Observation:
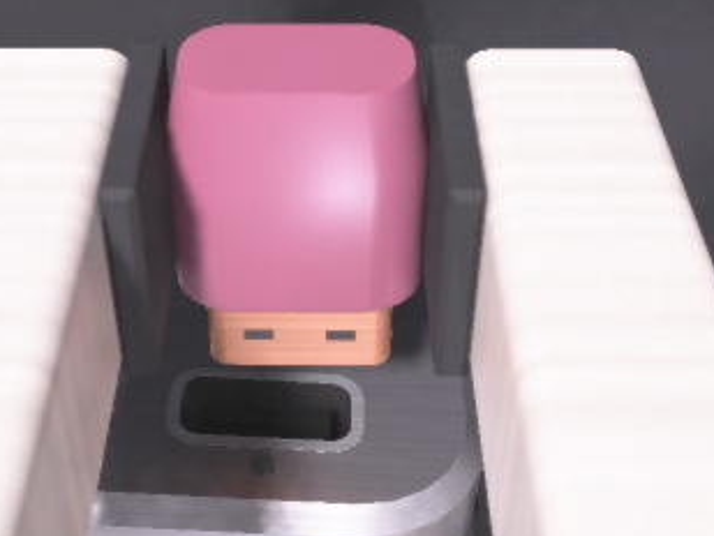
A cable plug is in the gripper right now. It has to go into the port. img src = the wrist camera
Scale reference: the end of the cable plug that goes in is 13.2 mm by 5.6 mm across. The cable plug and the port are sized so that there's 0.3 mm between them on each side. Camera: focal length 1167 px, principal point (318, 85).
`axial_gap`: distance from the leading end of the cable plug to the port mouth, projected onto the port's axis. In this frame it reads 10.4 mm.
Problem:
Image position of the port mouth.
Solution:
(266, 408)
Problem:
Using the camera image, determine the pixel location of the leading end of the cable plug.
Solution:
(300, 337)
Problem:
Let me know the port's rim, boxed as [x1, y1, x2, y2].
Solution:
[176, 375, 351, 442]
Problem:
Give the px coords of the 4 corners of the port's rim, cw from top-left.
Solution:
(185, 375), (351, 384), (351, 442), (176, 433)
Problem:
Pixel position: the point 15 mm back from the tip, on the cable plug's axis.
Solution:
(298, 185)
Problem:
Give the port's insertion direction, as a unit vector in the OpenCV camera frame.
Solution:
[-0.06, 0.85, 0.52]
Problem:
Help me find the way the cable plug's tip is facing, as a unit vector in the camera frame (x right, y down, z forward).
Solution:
[0.00, 0.81, 0.58]
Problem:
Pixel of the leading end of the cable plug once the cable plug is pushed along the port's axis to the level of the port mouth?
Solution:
(294, 435)
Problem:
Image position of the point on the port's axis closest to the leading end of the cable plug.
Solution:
(271, 312)
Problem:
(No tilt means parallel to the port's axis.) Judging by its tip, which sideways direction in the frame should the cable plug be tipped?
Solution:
Left
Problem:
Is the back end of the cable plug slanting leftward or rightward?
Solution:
It slants leftward.
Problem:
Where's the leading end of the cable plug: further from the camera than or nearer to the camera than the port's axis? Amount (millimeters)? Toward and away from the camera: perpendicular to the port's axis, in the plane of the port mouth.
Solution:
nearer, 2.6 mm
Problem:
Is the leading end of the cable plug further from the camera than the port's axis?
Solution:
no
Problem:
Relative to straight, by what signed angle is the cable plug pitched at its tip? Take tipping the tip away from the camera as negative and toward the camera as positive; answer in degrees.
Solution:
-5°
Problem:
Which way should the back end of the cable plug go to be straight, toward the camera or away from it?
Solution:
Away from the camera, by 5°.
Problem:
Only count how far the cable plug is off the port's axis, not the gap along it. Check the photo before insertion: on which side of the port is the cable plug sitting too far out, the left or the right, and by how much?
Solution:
The right, 2.4 mm
